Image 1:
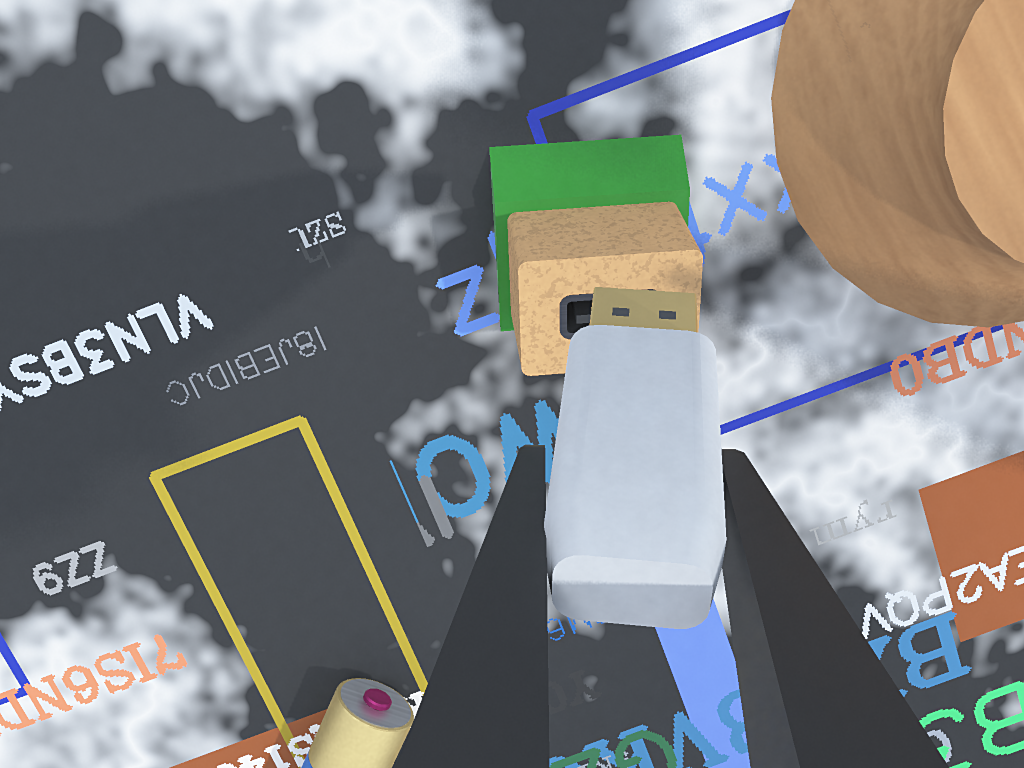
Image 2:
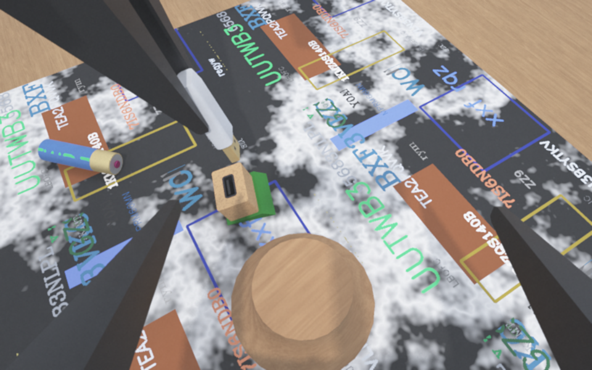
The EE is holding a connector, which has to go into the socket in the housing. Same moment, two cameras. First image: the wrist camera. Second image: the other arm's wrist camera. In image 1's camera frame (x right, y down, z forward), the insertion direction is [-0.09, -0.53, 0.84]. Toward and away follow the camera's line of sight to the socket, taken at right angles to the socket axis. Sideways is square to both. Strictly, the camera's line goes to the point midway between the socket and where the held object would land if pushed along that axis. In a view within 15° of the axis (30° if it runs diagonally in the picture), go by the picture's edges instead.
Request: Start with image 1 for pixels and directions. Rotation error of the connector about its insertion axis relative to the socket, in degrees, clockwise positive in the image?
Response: +2
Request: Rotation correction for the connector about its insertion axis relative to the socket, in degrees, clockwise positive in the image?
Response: -2
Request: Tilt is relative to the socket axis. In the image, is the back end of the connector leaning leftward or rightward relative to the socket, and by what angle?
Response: Leftward, 12°
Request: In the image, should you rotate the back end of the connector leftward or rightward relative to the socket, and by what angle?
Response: Rightward, 12°
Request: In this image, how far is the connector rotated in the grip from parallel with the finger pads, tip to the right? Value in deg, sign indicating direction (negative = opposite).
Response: 6
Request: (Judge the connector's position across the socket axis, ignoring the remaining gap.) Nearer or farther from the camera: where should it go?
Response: farther
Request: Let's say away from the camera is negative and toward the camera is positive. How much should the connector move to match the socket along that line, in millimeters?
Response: -14.9 mm
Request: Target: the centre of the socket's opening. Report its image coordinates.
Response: (610, 314)
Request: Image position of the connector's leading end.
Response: (643, 305)
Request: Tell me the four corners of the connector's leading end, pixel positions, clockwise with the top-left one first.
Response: (594, 285), (696, 292), (693, 325), (592, 318)
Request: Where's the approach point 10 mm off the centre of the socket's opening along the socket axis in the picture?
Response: (622, 349)
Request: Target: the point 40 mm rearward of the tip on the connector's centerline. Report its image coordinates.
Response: (633, 528)
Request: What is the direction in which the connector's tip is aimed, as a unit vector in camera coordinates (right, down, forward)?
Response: [0.12, -0.56, 0.82]
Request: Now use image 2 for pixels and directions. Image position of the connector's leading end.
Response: (235, 153)
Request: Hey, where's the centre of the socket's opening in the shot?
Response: (229, 186)
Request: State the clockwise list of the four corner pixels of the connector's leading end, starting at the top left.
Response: (231, 146), (239, 144), (240, 160), (232, 163)
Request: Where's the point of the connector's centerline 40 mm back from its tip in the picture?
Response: (194, 93)
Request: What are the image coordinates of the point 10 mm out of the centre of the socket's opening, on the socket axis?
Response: (221, 178)
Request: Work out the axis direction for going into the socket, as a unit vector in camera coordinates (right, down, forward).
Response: [0.26, 0.43, 0.86]
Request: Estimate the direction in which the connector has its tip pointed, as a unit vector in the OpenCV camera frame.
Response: [0.33, 0.59, 0.74]
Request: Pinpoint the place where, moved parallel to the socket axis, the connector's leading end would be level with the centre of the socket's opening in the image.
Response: (254, 176)
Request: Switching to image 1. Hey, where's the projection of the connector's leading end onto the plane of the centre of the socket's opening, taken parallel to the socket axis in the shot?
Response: (608, 215)
